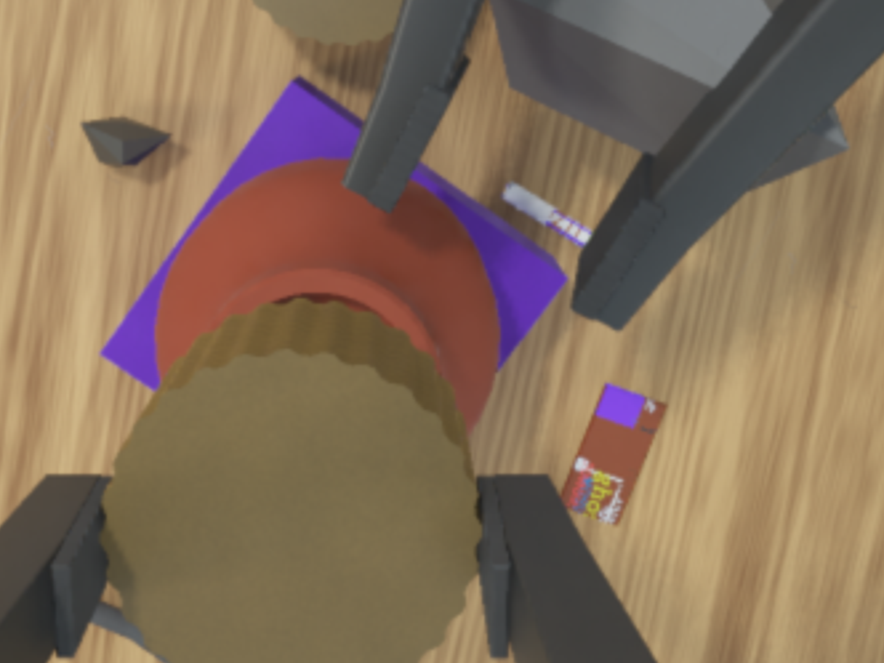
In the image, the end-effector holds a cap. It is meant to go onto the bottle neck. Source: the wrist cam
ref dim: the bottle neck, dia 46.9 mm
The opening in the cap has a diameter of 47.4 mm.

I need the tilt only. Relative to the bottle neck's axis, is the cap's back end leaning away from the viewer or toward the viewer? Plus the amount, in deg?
0 degrees
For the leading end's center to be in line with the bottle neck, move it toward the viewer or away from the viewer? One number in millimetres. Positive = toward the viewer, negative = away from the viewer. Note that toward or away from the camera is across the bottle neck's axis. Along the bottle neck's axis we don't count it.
1.8
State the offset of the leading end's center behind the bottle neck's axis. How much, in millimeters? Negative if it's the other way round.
1.8
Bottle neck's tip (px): (317, 393)
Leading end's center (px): (306, 457)
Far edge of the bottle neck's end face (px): (294, 506)
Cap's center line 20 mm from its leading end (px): (297, 504)
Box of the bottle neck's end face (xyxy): [196, 274, 437, 508]
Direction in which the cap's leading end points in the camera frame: [0.00, -0.16, 0.99]
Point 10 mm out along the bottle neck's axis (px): (313, 409)
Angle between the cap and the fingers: 3 degrees
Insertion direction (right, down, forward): [0.00, -0.16, 0.99]
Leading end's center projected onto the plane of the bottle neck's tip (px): (316, 402)
